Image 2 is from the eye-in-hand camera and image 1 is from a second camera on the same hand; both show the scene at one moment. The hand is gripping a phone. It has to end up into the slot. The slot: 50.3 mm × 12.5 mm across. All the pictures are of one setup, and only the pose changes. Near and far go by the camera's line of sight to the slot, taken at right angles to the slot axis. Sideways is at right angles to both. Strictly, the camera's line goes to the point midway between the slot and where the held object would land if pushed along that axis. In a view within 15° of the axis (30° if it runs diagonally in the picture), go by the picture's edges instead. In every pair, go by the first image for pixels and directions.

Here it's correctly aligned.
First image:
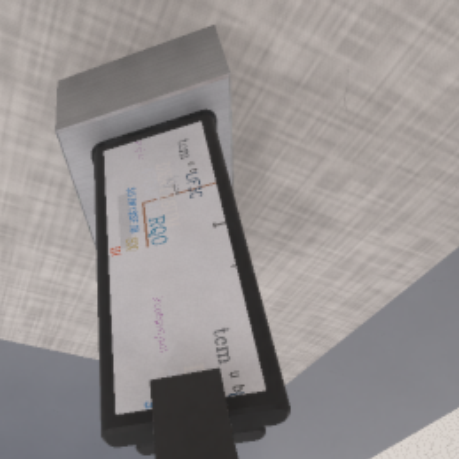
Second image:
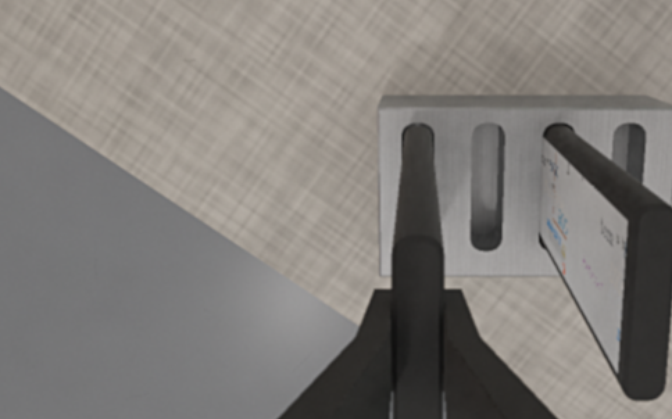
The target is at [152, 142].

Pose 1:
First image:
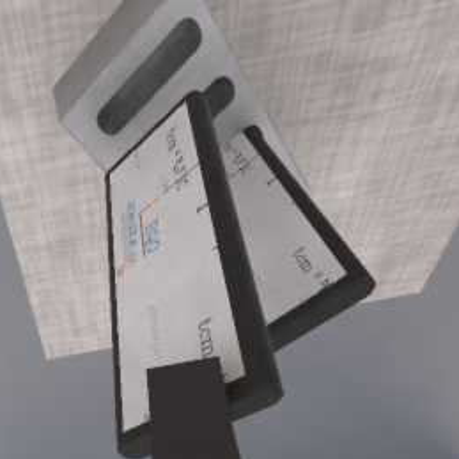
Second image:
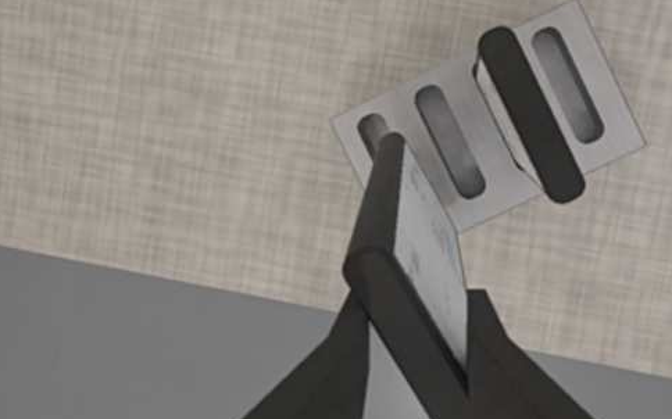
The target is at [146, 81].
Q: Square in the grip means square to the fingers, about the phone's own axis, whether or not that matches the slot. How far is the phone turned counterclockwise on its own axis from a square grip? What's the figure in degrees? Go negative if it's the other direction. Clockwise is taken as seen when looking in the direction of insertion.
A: +29

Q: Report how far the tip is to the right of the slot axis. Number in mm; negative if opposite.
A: -8.1
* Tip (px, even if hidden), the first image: [152, 142]
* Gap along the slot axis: 24.1 mm
